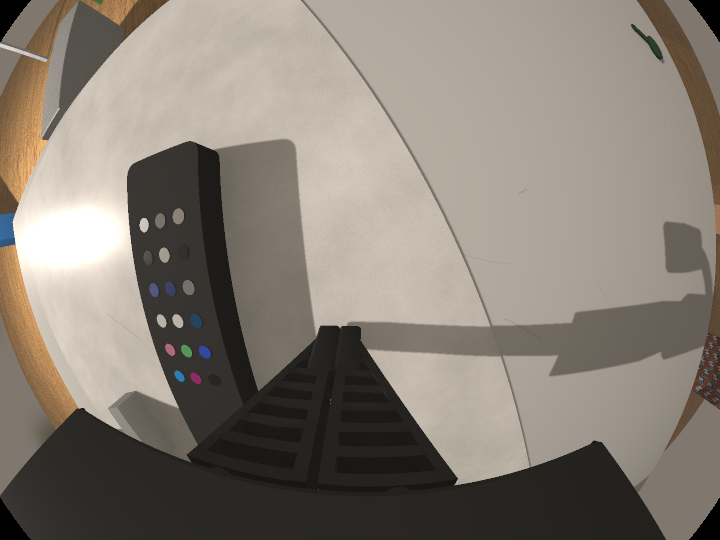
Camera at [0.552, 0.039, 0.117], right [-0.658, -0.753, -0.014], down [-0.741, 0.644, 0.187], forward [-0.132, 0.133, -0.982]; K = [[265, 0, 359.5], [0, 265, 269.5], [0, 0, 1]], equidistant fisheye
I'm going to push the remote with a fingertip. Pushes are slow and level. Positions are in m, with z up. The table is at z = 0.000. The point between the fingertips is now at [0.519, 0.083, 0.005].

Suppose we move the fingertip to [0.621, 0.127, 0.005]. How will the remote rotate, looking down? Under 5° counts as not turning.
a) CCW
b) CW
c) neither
a
